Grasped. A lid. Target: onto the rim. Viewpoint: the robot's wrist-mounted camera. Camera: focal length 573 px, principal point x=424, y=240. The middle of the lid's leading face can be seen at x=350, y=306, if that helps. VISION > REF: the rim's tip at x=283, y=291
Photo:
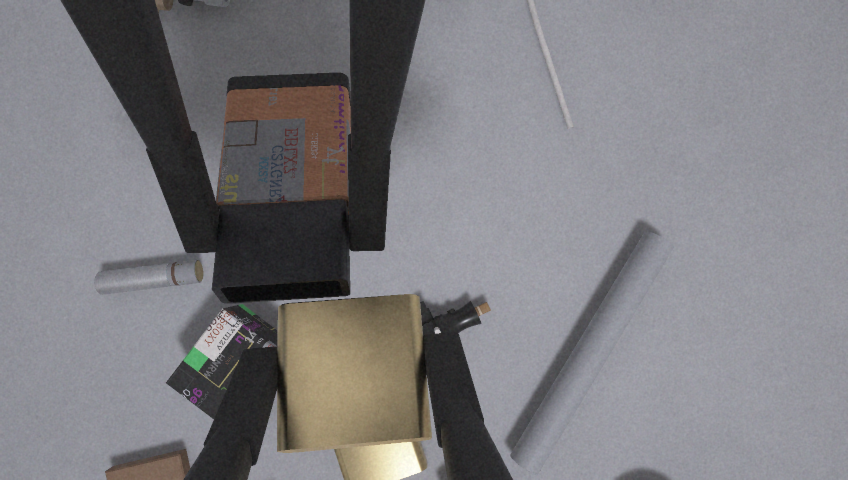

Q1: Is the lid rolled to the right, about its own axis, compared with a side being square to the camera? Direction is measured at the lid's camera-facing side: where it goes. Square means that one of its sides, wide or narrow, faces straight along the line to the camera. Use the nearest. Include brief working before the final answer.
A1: Across its leading end, its midline runs from x=281, y=311 to x=419, y=300
Square to the camera, that would run from x=280, y=309 to x=418, y=302
So it's rolled about 4° to the left
=> no

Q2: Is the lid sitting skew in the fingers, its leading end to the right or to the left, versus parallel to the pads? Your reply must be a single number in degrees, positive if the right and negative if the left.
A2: 0

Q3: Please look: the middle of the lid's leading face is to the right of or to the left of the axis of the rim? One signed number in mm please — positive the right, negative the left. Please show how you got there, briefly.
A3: Leading end at x=350, y=306, rim at x=283, y=291
Gap along the axis ≈ 1.0 mm
Pushed straight on, it lands at x=350, y=302
Its miss has a component of 67.3 px to the right
Scale that way ≈ 4.01 px/mm
Offset = 67.3 / 4.01 = 16.8 mm
=> 16.8

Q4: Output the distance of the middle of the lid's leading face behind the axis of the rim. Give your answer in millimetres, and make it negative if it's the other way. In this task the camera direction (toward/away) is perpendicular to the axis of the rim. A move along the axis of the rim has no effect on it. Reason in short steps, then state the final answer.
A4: Leading end at x=350, y=306, rim at x=283, y=291
Gap along the axis ≈ 1.0 mm
Pushed straight on, it lands at x=350, y=302
Its miss has a component of 11.2 px away from the viewer
Scale that way ≈ 1.53 px/mm
Offset = 11.2 / 1.53 = 7.3 mm
=> 7.3

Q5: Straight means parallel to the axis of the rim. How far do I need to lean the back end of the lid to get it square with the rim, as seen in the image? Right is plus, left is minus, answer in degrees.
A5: -2°

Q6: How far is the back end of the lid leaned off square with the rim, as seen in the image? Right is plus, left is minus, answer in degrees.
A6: 2°
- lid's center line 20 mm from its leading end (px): x=353, y=383
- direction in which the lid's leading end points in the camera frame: [-0.09, -0.92, 0.37]
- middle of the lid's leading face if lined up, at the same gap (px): x=283, y=295
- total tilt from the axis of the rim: 6°
